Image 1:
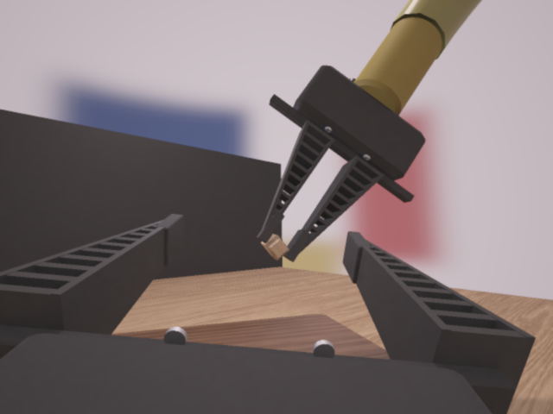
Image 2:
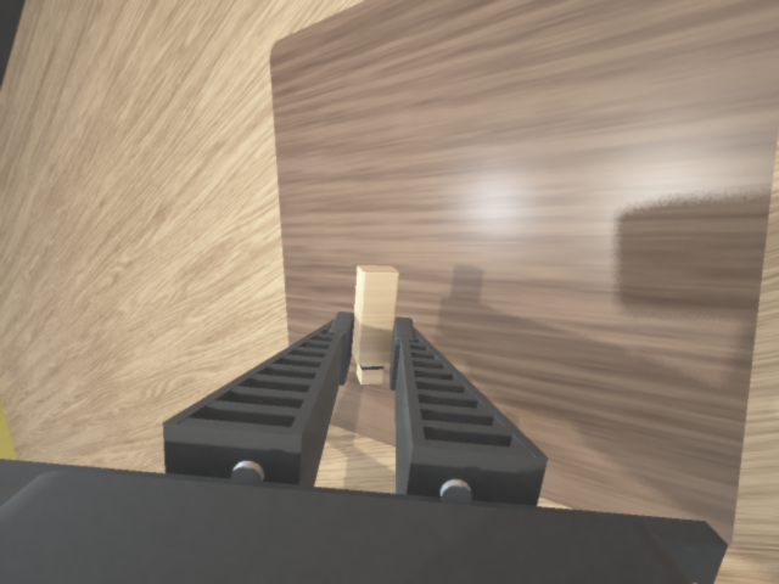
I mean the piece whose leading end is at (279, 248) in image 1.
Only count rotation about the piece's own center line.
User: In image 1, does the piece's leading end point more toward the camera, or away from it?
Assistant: toward

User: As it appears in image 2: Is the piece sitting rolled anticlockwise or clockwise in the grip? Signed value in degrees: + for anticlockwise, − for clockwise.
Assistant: 15.5

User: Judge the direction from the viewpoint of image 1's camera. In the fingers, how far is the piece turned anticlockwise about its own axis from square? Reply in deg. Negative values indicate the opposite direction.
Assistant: -15.5

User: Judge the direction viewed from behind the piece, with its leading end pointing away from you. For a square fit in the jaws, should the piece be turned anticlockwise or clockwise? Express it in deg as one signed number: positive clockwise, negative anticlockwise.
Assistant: 15.5
